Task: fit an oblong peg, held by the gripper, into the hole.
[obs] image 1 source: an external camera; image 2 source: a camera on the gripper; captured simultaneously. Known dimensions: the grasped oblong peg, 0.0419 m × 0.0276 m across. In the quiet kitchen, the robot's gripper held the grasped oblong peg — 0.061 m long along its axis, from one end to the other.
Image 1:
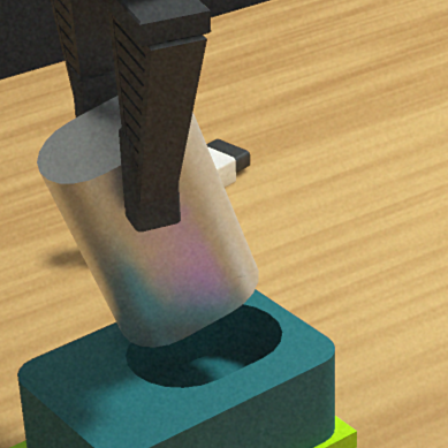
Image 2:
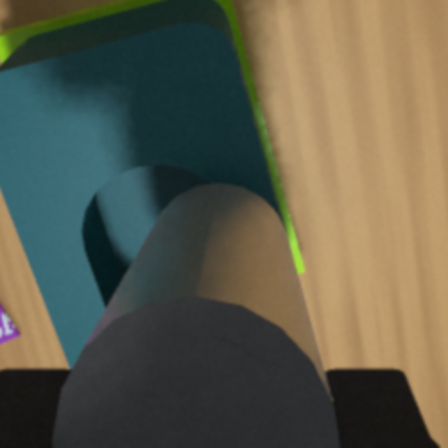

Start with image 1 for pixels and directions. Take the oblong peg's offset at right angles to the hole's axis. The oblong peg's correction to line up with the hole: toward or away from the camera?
Toward

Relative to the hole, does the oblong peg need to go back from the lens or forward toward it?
Forward toward the lens, 9.4 mm.

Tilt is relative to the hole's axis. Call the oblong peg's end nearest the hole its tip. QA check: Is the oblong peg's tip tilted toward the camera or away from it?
The tip is tilted 10° away from the camera.

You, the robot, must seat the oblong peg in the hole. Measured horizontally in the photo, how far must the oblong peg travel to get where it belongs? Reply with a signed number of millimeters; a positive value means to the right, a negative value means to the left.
+3.7 mm

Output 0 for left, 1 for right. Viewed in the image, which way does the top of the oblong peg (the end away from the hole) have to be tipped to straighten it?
1

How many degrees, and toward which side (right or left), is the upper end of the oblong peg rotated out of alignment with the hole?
16° to the left

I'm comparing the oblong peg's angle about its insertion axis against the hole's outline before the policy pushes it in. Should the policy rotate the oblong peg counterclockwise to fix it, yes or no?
Yes.
